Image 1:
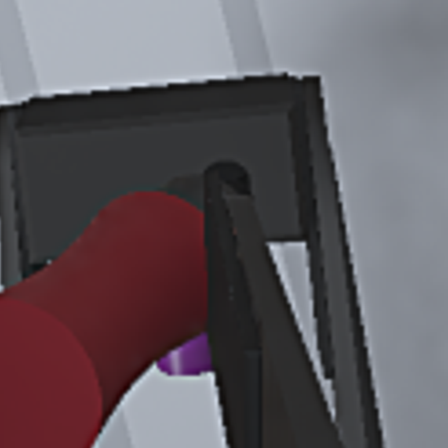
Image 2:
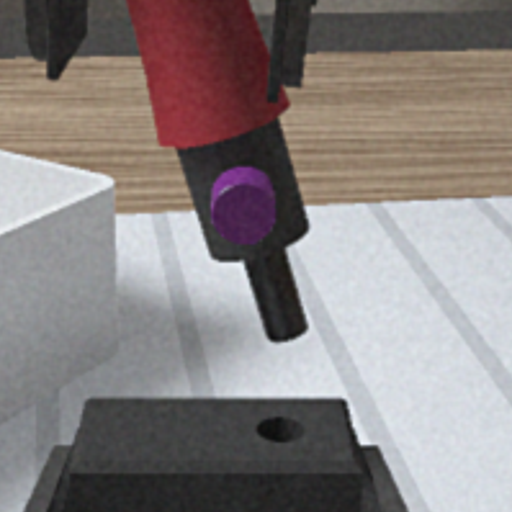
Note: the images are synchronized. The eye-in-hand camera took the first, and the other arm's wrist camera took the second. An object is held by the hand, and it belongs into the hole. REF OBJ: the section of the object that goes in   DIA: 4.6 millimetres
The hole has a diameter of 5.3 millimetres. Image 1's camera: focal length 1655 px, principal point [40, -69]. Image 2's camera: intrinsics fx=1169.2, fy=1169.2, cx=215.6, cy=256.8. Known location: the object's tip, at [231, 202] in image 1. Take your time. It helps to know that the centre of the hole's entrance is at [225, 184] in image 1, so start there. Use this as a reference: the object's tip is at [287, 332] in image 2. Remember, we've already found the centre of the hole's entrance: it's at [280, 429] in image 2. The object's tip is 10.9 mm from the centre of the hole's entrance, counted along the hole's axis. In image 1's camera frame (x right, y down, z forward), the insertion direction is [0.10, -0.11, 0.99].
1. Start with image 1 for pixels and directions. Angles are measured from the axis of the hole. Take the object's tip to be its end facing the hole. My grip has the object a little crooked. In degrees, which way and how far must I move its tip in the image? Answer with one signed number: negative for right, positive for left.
17°

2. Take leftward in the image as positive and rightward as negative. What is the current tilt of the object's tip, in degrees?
-17°

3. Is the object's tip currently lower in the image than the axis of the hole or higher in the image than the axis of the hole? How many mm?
Higher, 1.2 mm

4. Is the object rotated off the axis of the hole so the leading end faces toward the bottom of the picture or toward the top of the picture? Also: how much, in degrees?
Down, 1°

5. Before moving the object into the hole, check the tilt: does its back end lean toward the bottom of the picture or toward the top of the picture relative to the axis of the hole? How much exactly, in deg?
Up, 1°
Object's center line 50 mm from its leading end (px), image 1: [32, 373]
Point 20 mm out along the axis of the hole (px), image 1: [227, 240]
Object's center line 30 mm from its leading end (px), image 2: [204, 57]
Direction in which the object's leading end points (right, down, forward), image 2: [0.29, 0.90, 0.32]
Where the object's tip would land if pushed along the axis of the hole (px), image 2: [285, 424]
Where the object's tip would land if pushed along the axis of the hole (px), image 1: [230, 173]
